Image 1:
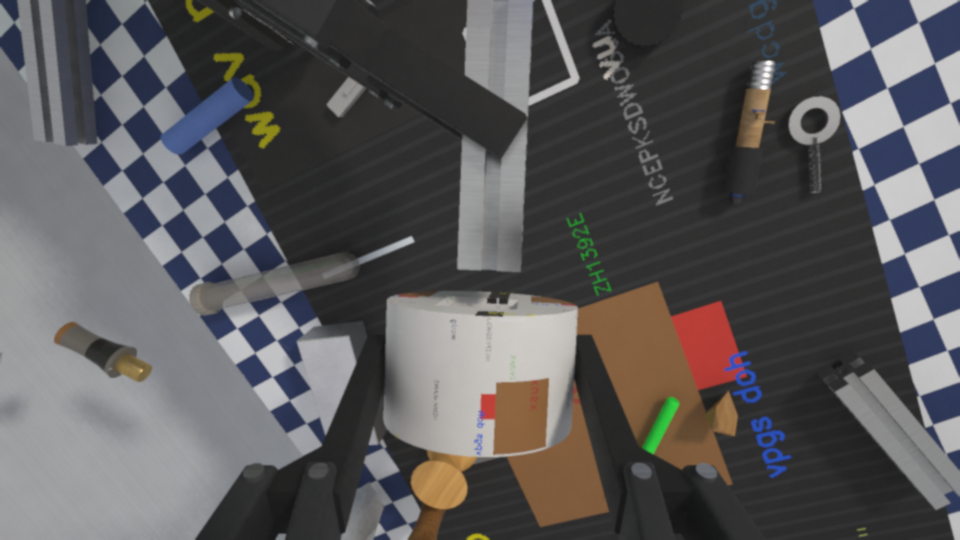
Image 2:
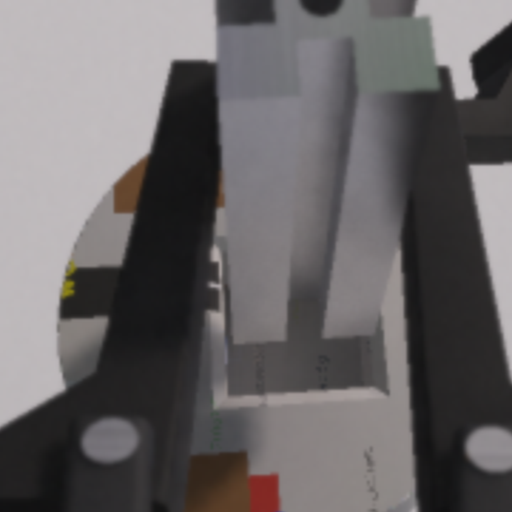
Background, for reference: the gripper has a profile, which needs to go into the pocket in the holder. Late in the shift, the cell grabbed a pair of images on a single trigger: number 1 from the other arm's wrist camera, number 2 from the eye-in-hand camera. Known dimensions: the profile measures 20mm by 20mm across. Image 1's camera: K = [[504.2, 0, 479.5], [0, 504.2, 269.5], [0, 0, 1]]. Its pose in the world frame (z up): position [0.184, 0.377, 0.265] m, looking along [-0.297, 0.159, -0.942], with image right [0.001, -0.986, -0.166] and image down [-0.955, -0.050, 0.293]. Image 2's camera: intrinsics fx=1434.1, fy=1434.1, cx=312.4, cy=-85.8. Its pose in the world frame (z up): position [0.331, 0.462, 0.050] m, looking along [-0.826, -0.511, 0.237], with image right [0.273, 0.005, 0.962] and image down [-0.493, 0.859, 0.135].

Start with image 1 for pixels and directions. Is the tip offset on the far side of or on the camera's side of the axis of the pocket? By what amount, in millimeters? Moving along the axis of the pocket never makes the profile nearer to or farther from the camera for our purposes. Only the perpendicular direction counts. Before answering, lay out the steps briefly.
Image 1: tip at (490, 268), pocket at (479, 302)
Image 2: tip at (299, 270), pocket at (296, 314)
Let g be the gap along the axis, d the offset away from image 1's camera, and s the offset to the right in image 1
s ≈ 3.3 mm
In image 1 it looks 11.4 mm out along the axis: 0.99 g + 0.12 d = 11.4
In image 2 it looks -0.1 mm across the axis (right is positive): -0.97 d - 0.23 s = -0.1
Solving: g = 11.6 mm, d = -0.7 mm
Final answer: camera's side, 0.7 mm
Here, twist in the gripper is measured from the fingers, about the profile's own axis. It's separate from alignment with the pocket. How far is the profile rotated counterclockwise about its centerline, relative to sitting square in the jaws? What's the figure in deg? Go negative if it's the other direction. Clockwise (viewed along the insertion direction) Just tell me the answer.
5
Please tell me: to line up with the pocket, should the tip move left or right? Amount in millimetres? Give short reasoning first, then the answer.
Tip at (490, 268), pocket at (479, 302)
Gap along the axis ≈ 11.6 mm
Pushed straight in, it lands at (489, 303)
Its miss has a component of 9.7 px right
Scale that way ≈ 2.95 px/mm
Offset = 9.7 / 2.95 = 3.3 mm
Final answer: left, 3.3 mm
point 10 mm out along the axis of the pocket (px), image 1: (480, 273)
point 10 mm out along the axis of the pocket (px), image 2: (297, 296)
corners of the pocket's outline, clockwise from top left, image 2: (220, 248), (361, 239), (374, 384), (226, 394)
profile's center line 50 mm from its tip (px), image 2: (309, 140)
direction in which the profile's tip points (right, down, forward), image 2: [-0.03, 0.51, 0.86]
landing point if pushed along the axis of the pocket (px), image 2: (297, 292)
